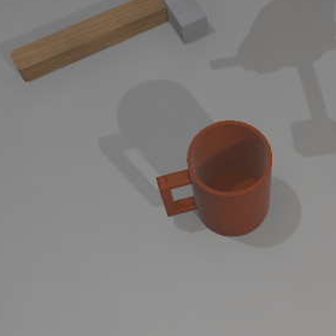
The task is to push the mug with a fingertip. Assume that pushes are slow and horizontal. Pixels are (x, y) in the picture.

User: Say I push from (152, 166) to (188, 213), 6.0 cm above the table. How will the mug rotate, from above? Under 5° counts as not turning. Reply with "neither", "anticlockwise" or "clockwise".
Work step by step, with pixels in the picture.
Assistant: In the picture, it goes mostly down.
The center of mass is at (224, 186). Projected to the push's height, it's at (223, 177).
The push's line passes left of the center of mass.
Pushing down, left of the center of mass, turns it counterclockwise.
Answer: anticlockwise
